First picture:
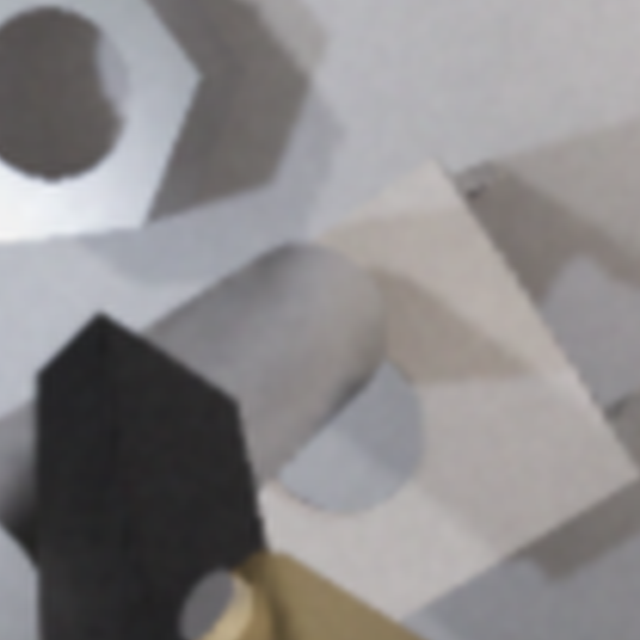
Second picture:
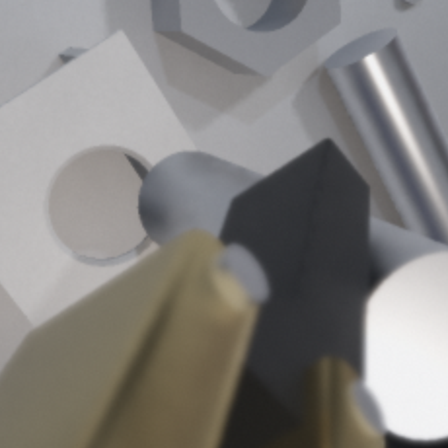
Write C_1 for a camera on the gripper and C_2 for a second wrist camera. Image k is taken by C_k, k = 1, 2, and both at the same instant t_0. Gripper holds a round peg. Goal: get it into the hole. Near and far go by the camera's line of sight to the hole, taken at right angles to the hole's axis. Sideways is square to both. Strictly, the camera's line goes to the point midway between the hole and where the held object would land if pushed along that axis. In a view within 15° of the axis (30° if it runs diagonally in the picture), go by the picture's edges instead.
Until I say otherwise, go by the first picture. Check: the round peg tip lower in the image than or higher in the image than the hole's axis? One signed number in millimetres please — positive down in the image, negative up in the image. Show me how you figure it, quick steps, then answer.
Leading end at (306, 326), hole at (335, 431)
Gap along the axis ≈ 7.3 mm
Pushed straight in, it lands at (323, 316)
Its miss has a component of 112.9 px up in the image
Scale that way ≈ 8.13 px/mm
Offset = 112.9 / 8.13 = 13.9 mm
=> -13.9
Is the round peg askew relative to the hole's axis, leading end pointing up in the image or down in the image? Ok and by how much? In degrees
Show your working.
Leading end at (306, 326)
50 mm back along its center line: (154, 445)
If it were straight, that would be at (153, 410)
The difference has a component of 35.3 px down in the image
At about 10.39 px/mm, that's 35.3 / 10.39 = 3.4 mm
Its back end leans asin(3.4 / 50) = 4° that way, so its leading end points up in the image
=> 4° up
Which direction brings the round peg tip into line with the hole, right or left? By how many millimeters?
2.0 mm right
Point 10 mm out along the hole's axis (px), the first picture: (312, 448)
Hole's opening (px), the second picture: (106, 206)
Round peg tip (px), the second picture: (190, 203)
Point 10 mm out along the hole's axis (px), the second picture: (121, 215)
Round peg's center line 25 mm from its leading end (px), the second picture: (230, 226)
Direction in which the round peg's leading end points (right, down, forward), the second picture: [-0.41, -0.18, 0.89]
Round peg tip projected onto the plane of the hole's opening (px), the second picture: (177, 197)
